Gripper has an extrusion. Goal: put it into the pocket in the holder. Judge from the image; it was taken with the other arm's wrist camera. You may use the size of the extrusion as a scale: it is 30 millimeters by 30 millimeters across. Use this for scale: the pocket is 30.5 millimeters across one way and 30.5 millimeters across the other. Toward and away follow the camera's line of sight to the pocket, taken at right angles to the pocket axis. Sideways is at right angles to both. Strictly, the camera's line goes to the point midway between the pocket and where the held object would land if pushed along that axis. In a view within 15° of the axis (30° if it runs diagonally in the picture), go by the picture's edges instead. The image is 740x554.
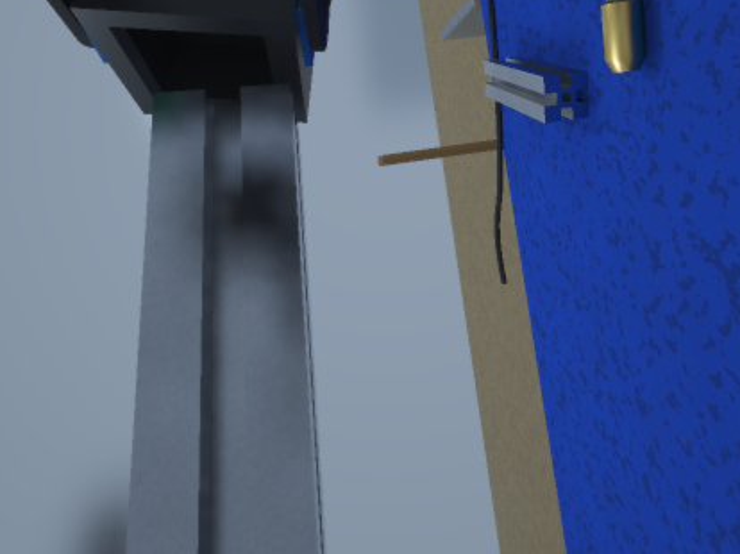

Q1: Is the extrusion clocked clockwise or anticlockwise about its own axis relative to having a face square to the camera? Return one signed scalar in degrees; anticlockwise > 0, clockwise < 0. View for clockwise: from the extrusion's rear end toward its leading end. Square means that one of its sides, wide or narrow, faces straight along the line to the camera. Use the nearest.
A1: 10

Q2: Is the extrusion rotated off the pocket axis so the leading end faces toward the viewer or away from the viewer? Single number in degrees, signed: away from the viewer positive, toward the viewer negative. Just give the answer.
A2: 0

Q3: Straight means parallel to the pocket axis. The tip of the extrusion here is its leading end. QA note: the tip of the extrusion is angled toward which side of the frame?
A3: Left

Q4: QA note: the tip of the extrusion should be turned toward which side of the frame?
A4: Right

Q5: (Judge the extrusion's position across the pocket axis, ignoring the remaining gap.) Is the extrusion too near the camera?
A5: No

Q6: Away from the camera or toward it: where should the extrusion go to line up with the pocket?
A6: Toward it

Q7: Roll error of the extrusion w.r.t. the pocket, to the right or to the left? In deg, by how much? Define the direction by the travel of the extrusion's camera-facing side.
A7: 0 deg

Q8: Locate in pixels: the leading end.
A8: (234, 116)

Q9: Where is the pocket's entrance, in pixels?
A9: (207, 74)

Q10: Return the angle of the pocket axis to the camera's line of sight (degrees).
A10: 60

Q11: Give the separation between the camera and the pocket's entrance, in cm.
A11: 13.8 cm

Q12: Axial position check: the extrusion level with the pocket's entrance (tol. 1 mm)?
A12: No

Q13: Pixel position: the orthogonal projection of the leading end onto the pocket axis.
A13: (201, 101)

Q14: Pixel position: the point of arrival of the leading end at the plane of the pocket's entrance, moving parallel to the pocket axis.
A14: (239, 91)

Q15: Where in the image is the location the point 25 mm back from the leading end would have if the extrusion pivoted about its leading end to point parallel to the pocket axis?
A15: (217, 212)
